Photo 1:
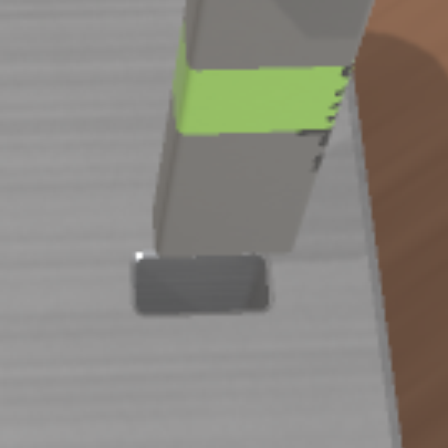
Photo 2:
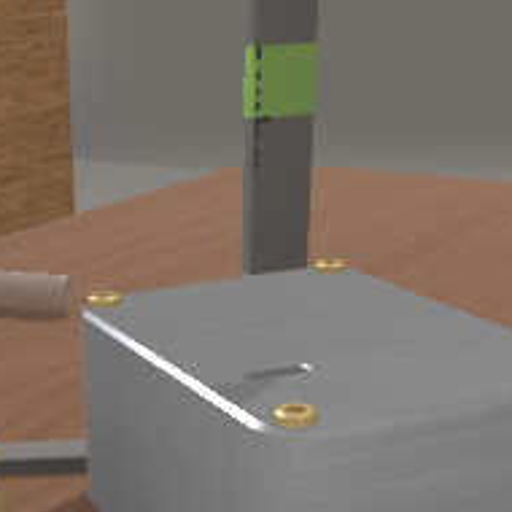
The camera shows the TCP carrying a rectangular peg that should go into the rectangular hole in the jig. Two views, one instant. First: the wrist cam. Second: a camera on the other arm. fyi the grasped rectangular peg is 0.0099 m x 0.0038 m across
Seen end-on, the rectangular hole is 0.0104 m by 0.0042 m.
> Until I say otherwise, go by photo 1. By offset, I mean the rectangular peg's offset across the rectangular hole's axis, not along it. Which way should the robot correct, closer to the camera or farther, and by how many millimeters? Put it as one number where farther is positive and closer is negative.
+1.3 mm
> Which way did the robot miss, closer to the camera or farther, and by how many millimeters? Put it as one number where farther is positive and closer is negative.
-1.3 mm
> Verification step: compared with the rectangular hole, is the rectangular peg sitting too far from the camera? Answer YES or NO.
NO
